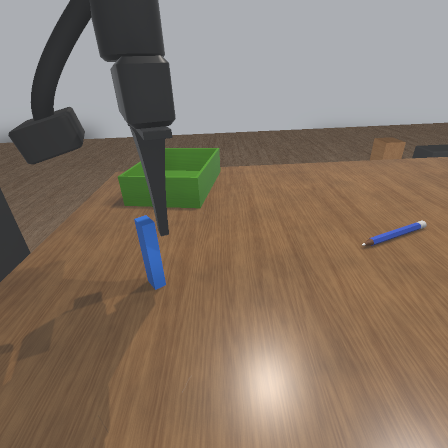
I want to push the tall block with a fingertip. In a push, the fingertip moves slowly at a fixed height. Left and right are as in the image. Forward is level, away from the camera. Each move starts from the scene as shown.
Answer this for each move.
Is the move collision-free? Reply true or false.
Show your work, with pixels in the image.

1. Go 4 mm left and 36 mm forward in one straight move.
Path of the gripper's tip: [163, 233] to [166, 217]
Height above the table: 64 mm to 64 mm
Nothing is in the way.
Answer: true

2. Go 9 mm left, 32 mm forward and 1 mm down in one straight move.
Path of the gripper's tip: [163, 233] to [161, 220]
Height above the table: 64 mm to 64 mm
Nothing is in the way.
Answer: true

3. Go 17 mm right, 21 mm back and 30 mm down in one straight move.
Path of the gripper's tip: [163, 233] to [180, 268]
Height above the table: 64 mm to 34 mm
Nothing is in the way.
Answer: true
